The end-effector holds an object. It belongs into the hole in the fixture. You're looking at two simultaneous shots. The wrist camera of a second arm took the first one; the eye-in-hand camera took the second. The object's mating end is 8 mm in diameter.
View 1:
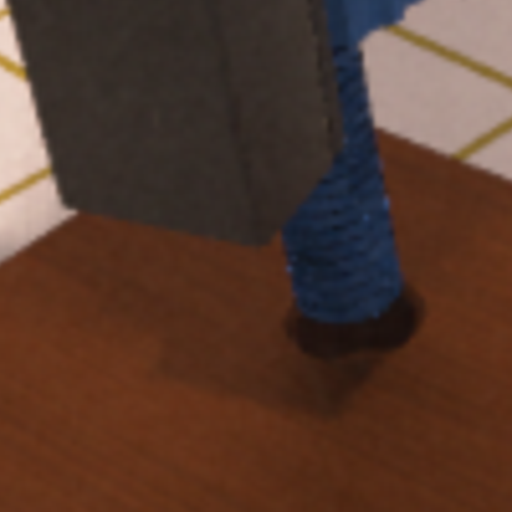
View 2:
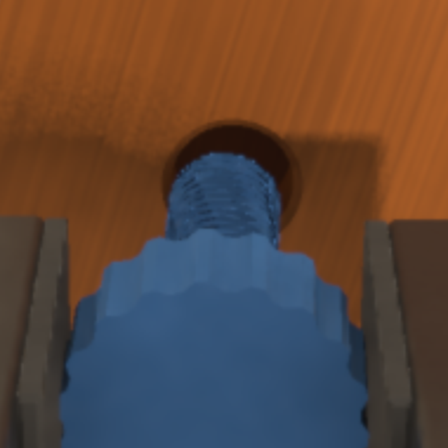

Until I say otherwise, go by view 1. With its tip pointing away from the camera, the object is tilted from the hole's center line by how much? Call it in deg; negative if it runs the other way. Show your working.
Tip at [349, 293]
10 mm back along its center line: [326, 176]
If it were straight, that would be at [331, 179]
The difference has a component of 3.5 px away from the camera
At about 8.13 px/mm, that's 3.5 / 8.13 = 0.4 mm
Its back end leans asin(0.4 / 10) = 2° that way, so its tip points towards the camera
Answer: -2
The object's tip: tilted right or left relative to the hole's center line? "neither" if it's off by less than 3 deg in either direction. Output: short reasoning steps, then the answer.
Tip at [349, 293]
10 mm back along its center line: [326, 176]
If it were straight, that would be at [331, 179]
The difference has a component of 4.1 px left
At about 14.55 px/mm, that's 4.1 / 14.55 = 0.3 mm
Its back end leans asin(0.3 / 10) = 2° that way, so its tip points right
Answer: neither
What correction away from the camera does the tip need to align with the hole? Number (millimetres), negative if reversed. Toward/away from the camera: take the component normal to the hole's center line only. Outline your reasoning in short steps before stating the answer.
View 1: tip at [349, 293], hole at [355, 316]
View 2: tip at [224, 201], hole at [232, 185]
Let g be the gap along the axis, d the offset away from view 1's camera, and s the offset to the right in view 1
s ≈ -0.2 mm
In view 1 it looks 1.7 mm out along the axis: 0.79 g + 0.61 d = 1.7
In view 2 it looks -0.6 mm across the axis (right is positive): -0.86 d - 0.51 s = -0.6
Solving: g = 1.5 mm, d = 0.8 mm
Answer: -0.8
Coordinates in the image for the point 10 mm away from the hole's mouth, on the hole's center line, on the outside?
[337, 202]
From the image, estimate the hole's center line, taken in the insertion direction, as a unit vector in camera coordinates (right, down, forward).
[0.12, 0.88, 0.46]
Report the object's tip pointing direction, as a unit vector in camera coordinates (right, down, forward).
[0.15, 0.89, 0.42]
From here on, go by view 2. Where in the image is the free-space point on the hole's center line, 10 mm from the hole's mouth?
[232, 240]
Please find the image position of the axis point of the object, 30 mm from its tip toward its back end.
[212, 408]
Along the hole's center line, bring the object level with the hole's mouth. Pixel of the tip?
[224, 193]
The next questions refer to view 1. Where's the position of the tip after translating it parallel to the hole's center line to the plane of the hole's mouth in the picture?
[351, 310]
